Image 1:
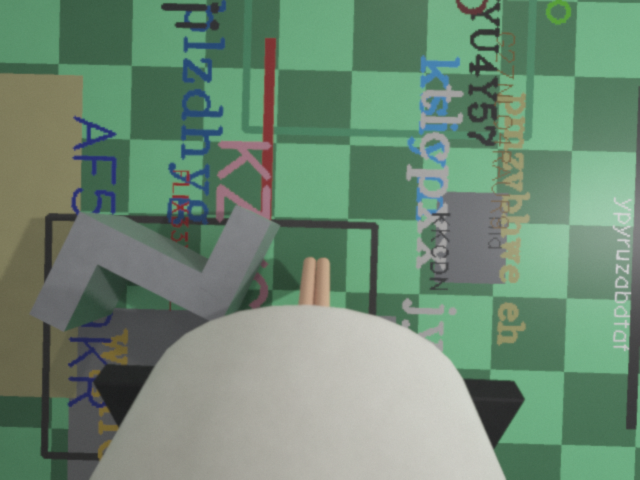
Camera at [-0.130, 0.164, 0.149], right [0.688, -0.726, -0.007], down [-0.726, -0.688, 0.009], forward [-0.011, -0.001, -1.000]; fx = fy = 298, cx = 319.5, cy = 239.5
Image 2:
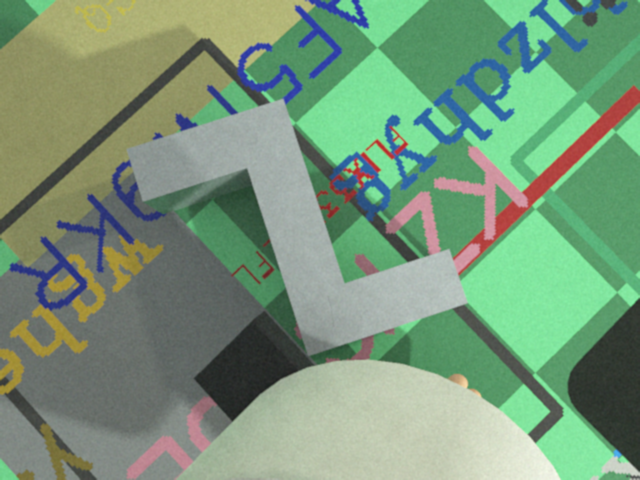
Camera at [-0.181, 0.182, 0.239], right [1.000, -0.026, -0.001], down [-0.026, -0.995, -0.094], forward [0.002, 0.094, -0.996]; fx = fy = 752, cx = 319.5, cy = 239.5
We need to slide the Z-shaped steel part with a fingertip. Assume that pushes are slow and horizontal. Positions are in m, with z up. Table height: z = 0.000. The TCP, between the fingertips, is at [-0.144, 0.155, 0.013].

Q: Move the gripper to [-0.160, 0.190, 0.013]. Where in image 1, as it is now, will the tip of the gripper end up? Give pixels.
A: [235, 245]

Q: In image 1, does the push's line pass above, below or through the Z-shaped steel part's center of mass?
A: Above it

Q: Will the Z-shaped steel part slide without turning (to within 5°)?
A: No.

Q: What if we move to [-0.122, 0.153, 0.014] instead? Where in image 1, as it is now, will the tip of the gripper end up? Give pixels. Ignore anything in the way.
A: [352, 242]
